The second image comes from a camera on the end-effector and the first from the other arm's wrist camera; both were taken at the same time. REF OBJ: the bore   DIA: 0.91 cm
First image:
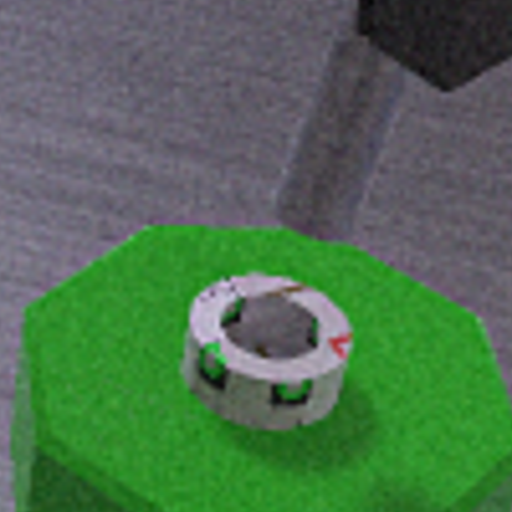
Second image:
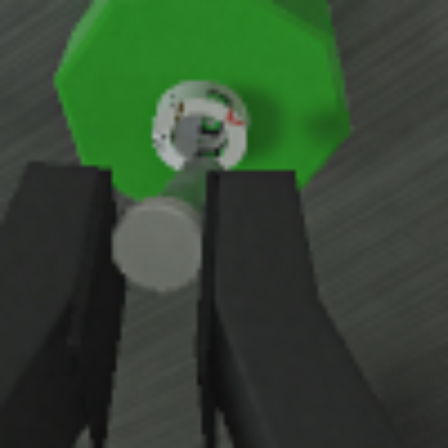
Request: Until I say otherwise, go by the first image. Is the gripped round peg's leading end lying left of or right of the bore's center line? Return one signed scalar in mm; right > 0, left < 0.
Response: 1.5
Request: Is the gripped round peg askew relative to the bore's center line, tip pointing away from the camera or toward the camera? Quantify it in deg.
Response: toward, 19.4°
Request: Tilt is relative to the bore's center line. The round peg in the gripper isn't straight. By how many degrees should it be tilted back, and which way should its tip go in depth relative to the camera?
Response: 19.4°, tip away from the camera
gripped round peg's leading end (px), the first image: (309, 223)
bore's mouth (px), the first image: (270, 326)
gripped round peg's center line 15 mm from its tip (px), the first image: (370, 63)
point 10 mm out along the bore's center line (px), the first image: (288, 239)
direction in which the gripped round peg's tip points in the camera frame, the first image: [-0.28, 0.89, 0.35]
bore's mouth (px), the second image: (199, 138)
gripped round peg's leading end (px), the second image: (203, 180)
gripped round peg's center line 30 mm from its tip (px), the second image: (160, 244)
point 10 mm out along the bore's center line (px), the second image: (195, 174)
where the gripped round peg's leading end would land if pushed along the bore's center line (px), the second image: (207, 134)
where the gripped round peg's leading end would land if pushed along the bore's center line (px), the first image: (286, 331)
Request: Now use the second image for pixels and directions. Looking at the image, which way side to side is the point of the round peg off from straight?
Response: Right
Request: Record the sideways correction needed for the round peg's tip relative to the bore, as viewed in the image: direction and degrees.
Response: Left, 7.9°
